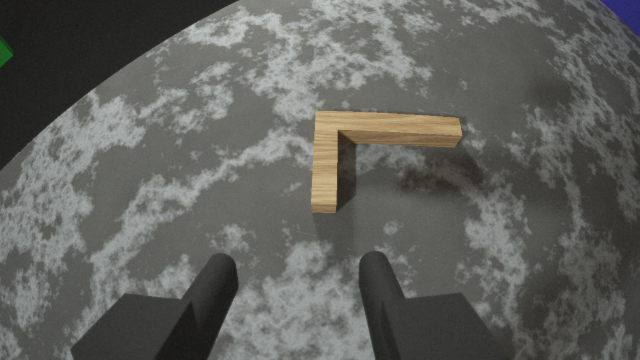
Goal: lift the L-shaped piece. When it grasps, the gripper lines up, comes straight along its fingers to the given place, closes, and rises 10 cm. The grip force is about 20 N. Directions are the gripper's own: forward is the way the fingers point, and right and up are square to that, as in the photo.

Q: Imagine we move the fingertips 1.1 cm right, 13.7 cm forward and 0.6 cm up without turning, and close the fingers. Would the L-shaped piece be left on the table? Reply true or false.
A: false
